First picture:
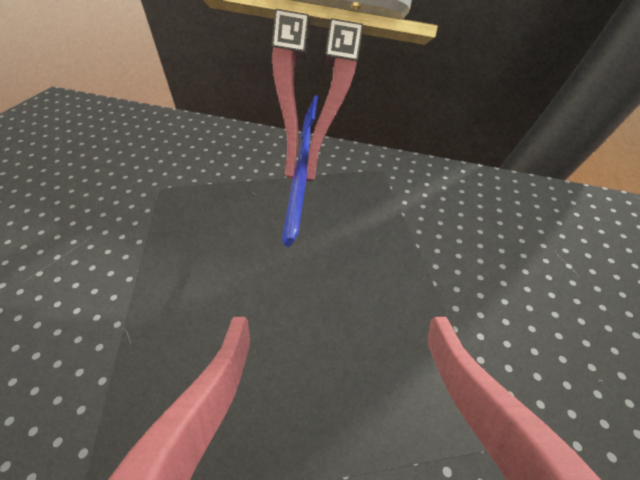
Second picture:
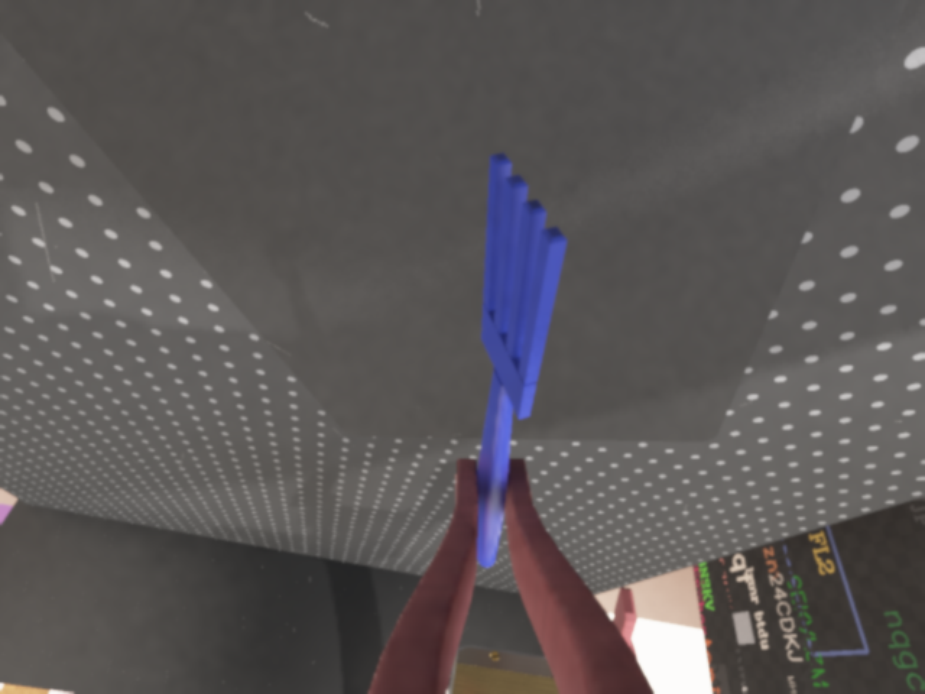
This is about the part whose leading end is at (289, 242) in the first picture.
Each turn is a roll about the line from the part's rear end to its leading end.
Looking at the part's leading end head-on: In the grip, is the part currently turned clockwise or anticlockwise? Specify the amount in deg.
clockwise, 18°
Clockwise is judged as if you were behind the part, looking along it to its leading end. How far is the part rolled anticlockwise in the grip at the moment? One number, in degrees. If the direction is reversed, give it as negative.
+18
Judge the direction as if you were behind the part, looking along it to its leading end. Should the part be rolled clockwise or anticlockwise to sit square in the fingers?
clockwise
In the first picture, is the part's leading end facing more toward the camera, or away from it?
toward
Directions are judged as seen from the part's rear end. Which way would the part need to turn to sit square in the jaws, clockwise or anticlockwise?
clockwise
